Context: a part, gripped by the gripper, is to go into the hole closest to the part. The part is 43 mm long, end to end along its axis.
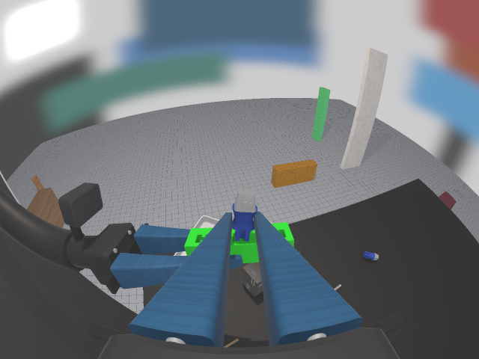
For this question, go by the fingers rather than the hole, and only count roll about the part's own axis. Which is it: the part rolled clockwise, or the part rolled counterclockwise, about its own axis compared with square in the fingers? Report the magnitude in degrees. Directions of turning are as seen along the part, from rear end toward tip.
Can't tell exactly from this view: somewhere between 18 deg clockwise and 13 deg counterclockwise. I'd look again from closer, or from another side.
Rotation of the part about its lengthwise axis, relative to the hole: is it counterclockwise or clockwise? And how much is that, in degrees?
Hard to tell from this view: probably between 4 deg clockwise and 27 deg counterclockwise. A closer look or another angle would help.
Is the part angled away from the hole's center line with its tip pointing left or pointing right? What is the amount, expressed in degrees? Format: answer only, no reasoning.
left, 9 deg
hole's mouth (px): [240, 236]
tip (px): [241, 237]
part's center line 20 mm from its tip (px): [243, 217]
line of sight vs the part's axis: 52 deg
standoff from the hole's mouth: 1.2 mm
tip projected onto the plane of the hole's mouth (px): [241, 238]
